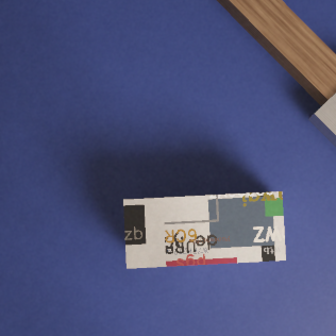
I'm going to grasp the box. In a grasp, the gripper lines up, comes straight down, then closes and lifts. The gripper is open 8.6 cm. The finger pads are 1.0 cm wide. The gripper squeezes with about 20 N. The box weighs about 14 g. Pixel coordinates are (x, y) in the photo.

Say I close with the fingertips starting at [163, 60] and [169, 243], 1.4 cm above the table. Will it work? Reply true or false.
false
